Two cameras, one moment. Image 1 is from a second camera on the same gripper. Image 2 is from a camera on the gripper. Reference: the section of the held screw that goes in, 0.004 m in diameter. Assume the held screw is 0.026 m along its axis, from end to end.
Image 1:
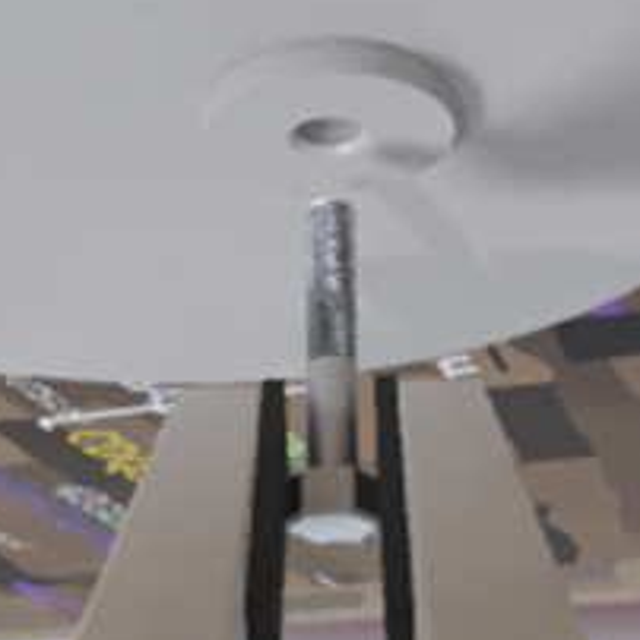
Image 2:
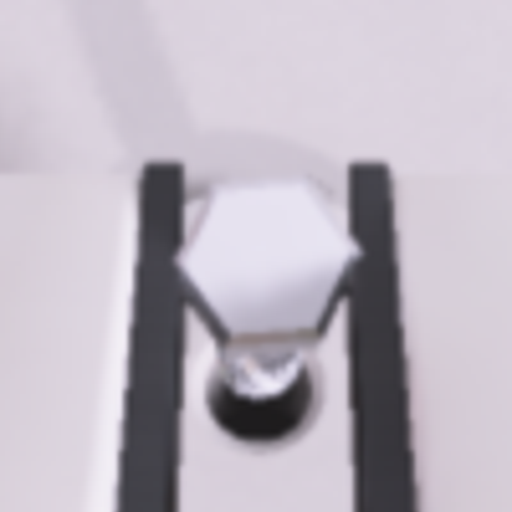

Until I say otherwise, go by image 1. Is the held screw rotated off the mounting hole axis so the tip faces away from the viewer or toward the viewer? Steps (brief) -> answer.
Tip at (330, 210)
20 mm back along its center line: (332, 446)
If it were straight, that would be at (337, 454)
The difference has a component of 7.2 px toward the viewer
At about 3.99 px/mm, that's 7.2 / 3.99 = 1.8 mm
Its rear end leans asin(1.8 / 20) = 5° that way, so its tip points away from the viewer
Final answer: Away
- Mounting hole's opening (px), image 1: (328, 137)
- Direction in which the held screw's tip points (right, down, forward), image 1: [-0.01, -0.92, 0.40]
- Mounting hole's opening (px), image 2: (258, 388)
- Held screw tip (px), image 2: (258, 355)
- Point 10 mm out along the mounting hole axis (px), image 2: (257, 340)
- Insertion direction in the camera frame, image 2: [0.00, 0.26, 0.97]
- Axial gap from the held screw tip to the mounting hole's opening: 6.3 mm
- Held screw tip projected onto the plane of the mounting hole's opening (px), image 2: (258, 384)
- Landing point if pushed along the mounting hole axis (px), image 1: (328, 138)
